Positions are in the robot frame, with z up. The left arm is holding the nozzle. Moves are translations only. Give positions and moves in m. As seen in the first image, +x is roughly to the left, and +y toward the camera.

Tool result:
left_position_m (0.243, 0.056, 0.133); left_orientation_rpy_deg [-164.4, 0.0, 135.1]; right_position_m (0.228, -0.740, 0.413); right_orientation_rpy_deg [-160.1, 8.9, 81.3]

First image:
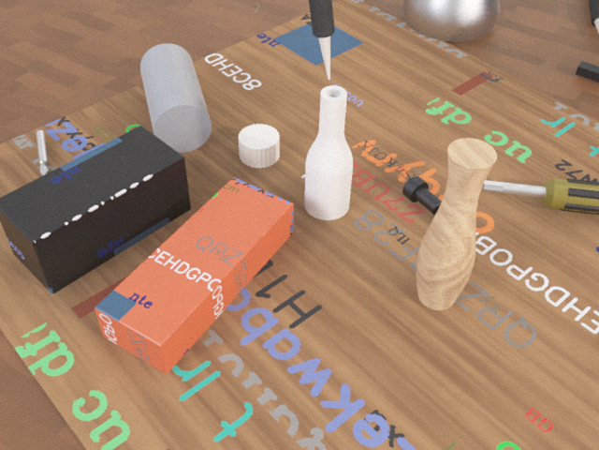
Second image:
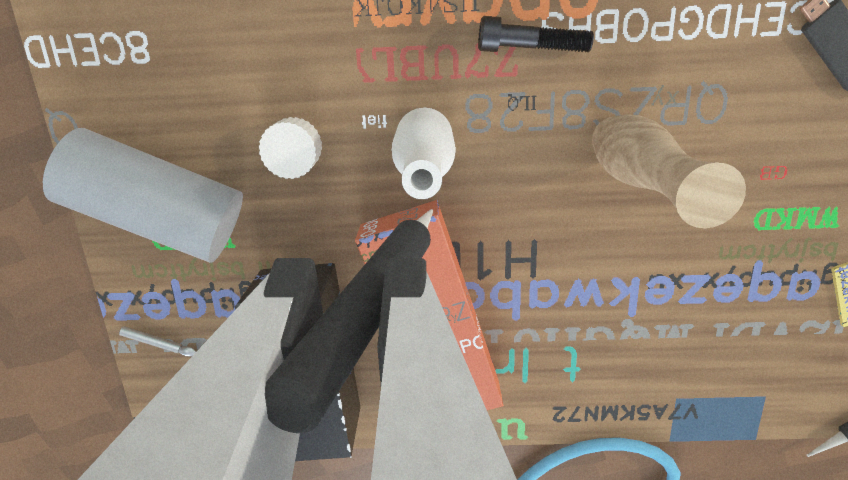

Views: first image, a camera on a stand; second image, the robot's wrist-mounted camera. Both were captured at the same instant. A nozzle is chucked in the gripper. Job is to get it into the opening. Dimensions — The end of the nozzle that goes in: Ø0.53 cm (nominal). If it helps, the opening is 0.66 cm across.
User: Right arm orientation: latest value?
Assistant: [-160.1, 8.9, 81.3]
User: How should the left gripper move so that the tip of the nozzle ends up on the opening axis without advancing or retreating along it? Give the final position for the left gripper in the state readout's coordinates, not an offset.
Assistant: (0.241, 0.050, 0.133)
